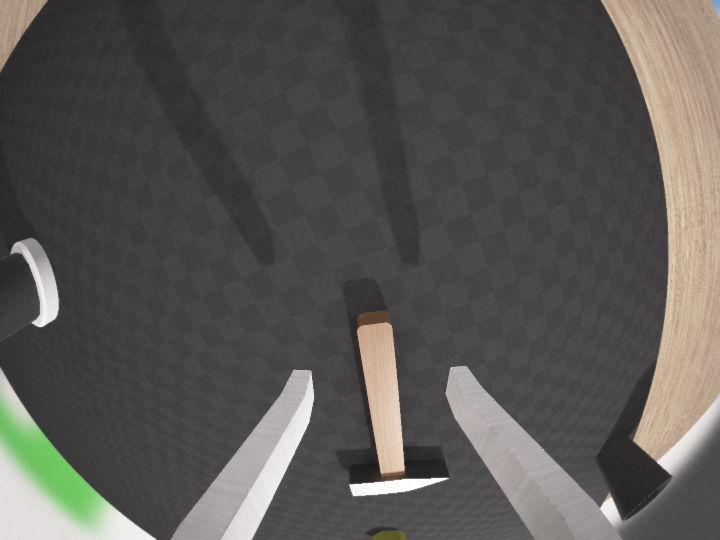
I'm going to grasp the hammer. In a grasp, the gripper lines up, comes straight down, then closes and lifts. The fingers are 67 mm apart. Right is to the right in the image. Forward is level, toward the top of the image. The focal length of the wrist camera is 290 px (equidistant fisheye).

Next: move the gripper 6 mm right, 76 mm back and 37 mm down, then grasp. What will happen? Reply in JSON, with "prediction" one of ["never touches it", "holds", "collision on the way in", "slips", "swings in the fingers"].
{"prediction": "holds"}

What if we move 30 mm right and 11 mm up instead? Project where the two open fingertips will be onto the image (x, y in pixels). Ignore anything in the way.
[375, 400] and [509, 388]

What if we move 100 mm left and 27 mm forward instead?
[137, 324] and [240, 333]
